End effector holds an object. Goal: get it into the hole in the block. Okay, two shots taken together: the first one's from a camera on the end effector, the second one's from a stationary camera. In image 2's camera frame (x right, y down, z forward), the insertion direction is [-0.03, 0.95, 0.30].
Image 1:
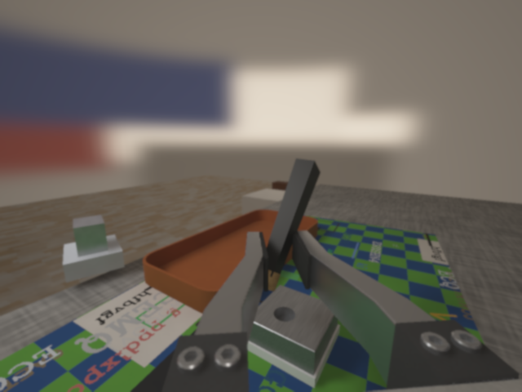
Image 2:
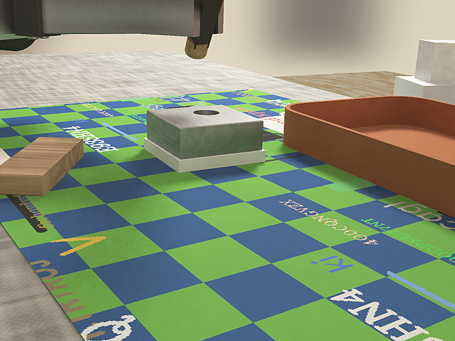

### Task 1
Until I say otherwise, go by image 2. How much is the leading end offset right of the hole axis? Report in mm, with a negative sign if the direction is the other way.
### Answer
-6
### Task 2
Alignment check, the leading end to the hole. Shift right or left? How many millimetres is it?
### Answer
Right, 6 mm
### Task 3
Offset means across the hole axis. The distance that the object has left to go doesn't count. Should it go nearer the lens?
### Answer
Yes
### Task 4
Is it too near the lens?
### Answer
No
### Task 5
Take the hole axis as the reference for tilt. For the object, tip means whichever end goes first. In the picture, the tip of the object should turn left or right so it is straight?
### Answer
right
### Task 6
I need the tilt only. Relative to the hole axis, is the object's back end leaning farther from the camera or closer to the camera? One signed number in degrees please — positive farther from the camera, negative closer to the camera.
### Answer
-32
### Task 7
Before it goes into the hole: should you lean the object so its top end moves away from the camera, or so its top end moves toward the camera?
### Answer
away
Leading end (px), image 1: (264, 287)
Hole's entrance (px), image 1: (284, 313)
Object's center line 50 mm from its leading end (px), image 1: (293, 205)
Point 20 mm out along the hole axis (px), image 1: (285, 286)
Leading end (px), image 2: (195, 52)
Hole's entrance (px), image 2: (206, 112)
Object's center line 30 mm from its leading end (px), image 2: (206, 6)
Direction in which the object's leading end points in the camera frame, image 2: [-0.22, 0.63, 0.74]
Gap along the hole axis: 29 mm
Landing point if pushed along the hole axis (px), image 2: (194, 105)
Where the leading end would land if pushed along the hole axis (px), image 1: (264, 332)
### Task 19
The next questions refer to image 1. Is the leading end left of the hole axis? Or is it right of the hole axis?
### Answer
Left
